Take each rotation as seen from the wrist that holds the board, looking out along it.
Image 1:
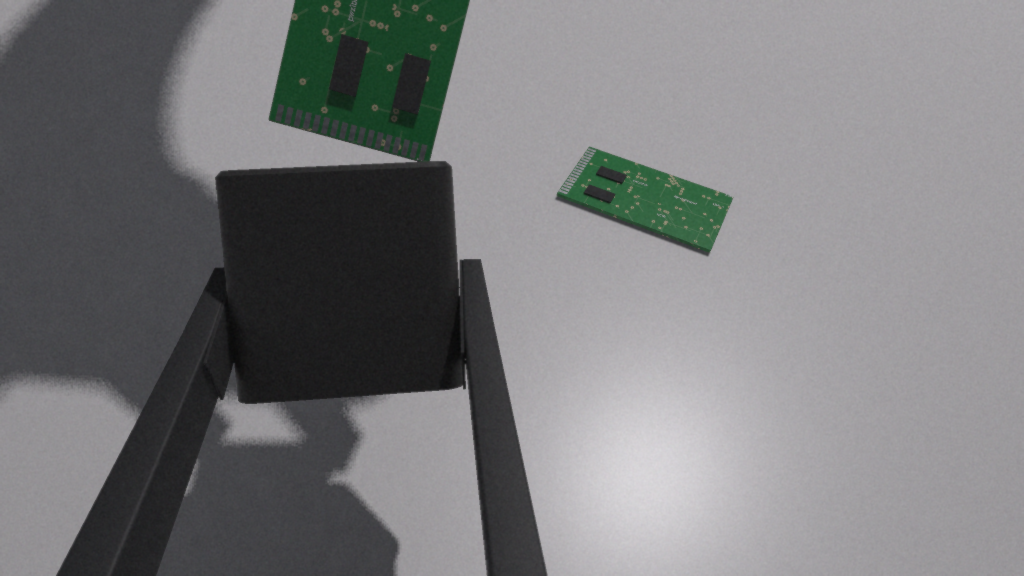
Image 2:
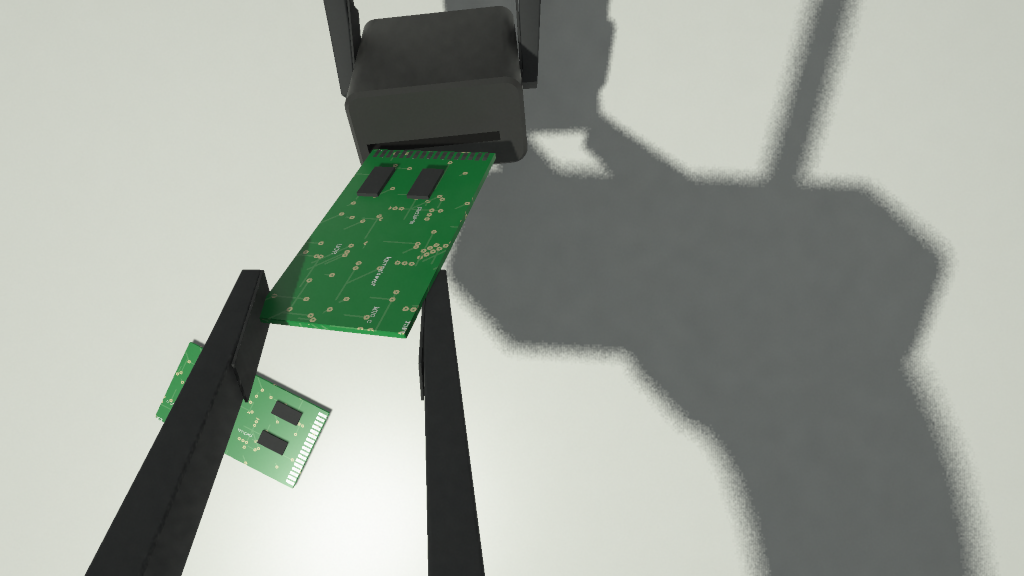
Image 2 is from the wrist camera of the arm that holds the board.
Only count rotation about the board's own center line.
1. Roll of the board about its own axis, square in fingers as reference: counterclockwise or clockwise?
Counterclockwise
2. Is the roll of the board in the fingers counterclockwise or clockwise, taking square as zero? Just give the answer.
Counterclockwise
